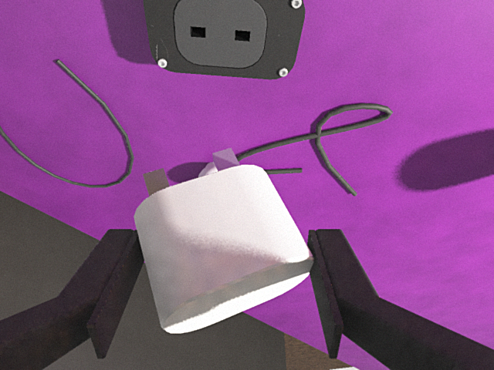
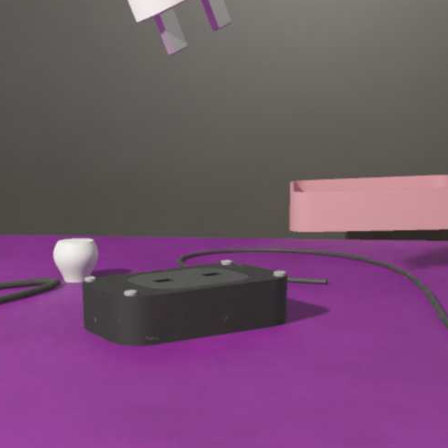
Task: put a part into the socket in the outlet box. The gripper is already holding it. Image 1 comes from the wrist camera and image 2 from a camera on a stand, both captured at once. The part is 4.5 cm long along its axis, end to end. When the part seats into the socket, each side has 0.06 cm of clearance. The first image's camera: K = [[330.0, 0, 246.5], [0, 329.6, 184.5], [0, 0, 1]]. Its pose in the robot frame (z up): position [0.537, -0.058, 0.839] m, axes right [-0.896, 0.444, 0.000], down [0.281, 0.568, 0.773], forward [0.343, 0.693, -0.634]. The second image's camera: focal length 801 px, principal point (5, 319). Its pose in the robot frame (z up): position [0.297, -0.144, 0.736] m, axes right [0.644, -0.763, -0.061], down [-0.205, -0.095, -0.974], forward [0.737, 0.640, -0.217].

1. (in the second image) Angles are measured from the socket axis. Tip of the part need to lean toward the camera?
Yes
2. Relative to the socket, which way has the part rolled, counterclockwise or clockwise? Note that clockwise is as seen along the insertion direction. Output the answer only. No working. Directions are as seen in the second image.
Counterclockwise
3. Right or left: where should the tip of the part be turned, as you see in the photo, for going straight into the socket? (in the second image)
left
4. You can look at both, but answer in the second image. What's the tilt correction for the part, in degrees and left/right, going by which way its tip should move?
20.5° left
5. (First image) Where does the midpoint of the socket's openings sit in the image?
(220, 34)
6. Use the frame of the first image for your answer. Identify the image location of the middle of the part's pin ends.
(188, 163)
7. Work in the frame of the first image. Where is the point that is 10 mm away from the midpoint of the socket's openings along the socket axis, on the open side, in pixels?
(219, 44)
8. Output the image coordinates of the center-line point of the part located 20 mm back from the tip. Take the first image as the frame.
(209, 214)
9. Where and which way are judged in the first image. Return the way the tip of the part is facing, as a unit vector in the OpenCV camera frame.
[-0.38, -0.75, 0.53]
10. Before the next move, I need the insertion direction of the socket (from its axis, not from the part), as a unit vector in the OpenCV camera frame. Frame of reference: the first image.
[0.00, -0.77, 0.63]
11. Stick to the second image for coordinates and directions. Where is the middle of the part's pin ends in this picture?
(200, 39)
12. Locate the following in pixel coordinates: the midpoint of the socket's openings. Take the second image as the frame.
(187, 277)
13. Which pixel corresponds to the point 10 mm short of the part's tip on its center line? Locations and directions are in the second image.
(190, 13)
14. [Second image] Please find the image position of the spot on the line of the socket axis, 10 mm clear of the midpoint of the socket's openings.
(187, 252)
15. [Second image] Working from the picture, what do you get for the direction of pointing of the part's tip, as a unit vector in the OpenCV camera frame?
[0.44, 0.85, 0.28]
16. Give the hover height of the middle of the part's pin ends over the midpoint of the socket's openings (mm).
90.3
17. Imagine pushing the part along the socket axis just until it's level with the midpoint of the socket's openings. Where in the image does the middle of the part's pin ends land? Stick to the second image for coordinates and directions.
(202, 276)
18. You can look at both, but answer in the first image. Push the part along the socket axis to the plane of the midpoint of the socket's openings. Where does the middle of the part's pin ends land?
(209, 28)
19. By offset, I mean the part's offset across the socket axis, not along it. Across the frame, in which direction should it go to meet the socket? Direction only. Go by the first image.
right
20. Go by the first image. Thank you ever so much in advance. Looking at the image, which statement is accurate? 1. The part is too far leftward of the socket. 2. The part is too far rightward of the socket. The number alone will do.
1
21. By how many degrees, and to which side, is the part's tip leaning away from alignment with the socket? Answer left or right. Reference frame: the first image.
23.0 degrees, left
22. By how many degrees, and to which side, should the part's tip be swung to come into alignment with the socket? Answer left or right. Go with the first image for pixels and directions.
23.0 degrees, right
